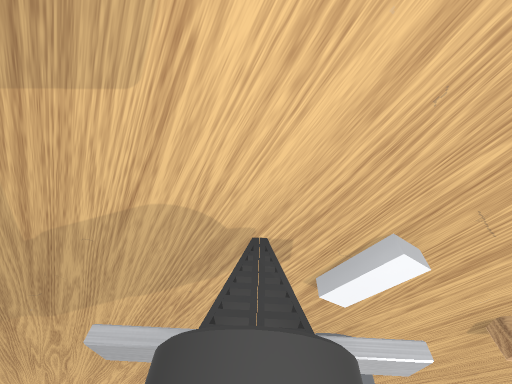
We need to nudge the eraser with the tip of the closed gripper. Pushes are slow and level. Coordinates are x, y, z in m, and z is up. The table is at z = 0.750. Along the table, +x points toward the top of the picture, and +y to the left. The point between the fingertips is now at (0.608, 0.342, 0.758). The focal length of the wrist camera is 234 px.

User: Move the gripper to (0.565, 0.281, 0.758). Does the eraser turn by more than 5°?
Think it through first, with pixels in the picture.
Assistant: The push goes from (259, 240) to (361, 287).
In the picture, it goes mostly right.
The center of mass is at (366, 274). Projected to the push's height, it's at (367, 278).
The push's line passes below the center of mass.
Pushing right, below the center of mass, turns it counterclockwise.
Answer: Yes

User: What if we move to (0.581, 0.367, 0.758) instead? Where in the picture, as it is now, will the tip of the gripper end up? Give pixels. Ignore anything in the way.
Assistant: (215, 268)

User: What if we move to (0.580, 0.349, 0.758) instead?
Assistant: (247, 270)

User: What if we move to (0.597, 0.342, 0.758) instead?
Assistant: (260, 252)
